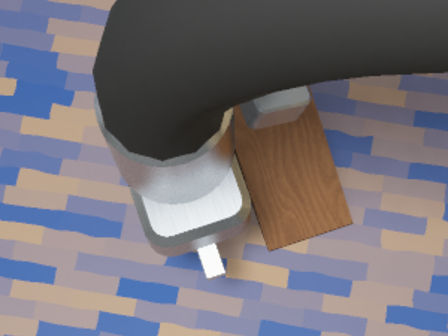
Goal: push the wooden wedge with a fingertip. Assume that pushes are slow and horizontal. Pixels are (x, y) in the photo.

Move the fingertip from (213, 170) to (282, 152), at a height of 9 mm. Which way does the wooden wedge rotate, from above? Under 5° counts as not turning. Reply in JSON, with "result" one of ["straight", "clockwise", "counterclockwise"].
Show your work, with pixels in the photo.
In the photo, it goes mostly right.
The center of mass is at (281, 151).
The push's line passes through the center of mass.
Pushing right, through the center of mass, slides it with almost no turn.
Answer: {"result": "straight"}
